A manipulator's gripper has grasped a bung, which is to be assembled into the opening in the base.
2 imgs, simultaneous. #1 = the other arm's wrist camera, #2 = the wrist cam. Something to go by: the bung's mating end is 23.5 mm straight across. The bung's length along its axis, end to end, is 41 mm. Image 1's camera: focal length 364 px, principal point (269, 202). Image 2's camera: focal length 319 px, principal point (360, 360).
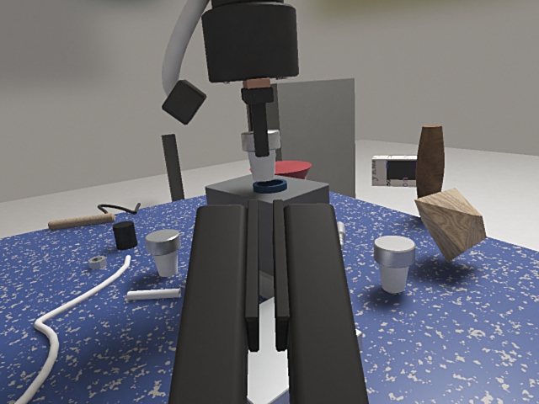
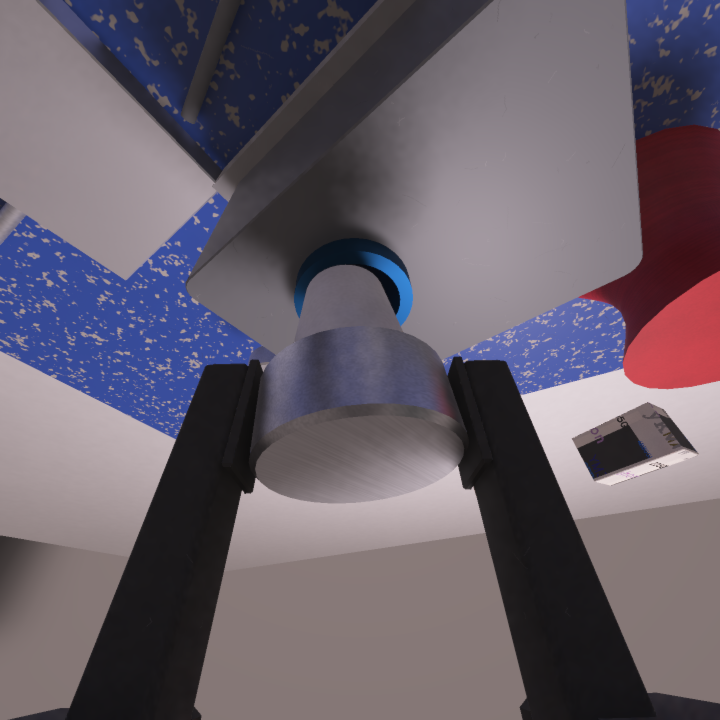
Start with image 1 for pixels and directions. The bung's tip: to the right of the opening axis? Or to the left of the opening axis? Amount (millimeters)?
5 mm left

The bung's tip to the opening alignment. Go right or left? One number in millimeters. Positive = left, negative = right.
-5

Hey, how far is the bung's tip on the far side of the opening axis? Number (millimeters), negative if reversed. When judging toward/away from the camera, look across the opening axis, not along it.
-3

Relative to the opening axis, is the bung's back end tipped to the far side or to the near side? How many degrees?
3 degrees to the far side

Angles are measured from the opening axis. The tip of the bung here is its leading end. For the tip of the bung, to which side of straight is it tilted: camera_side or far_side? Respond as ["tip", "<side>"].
["tip", "camera_side"]

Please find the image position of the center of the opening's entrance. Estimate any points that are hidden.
(269, 182)

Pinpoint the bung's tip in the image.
(263, 179)

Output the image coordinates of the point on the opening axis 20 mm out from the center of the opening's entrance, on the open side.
(268, 160)

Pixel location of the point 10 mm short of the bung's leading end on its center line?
(263, 168)

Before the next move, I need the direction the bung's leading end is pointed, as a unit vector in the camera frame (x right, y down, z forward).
[0.08, 0.97, 0.24]

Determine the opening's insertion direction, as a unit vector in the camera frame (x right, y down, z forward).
[0.08, 0.95, 0.29]

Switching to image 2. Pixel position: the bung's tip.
(345, 299)

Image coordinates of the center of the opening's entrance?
(353, 304)

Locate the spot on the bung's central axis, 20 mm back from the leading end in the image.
(351, 363)

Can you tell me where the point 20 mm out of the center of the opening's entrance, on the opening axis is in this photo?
(356, 364)

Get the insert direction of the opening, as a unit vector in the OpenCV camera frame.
[-0.04, -0.75, 0.66]

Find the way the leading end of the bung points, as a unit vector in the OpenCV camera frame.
[-0.09, -0.75, 0.65]

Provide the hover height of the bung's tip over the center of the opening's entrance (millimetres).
4

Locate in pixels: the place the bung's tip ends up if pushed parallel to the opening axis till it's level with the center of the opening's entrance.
(344, 288)

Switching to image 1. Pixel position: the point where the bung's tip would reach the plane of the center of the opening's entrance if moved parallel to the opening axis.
(264, 183)
